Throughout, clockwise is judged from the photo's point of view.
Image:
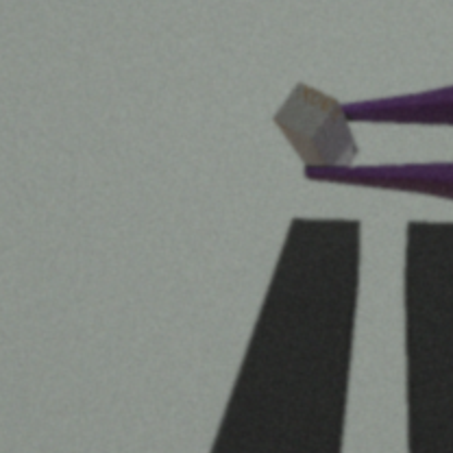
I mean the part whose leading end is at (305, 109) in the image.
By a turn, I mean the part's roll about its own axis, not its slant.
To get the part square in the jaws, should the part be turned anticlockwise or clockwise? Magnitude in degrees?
Anticlockwise, 27.2°

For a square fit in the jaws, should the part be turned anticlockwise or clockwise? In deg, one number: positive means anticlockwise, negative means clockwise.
27.2
